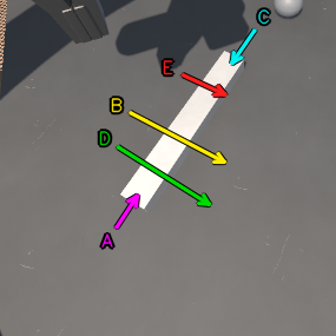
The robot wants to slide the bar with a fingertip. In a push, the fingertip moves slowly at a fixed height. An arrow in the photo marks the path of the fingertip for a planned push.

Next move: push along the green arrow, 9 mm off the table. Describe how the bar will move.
It slides, and turns counterclockwise by about 40° (seen from above).
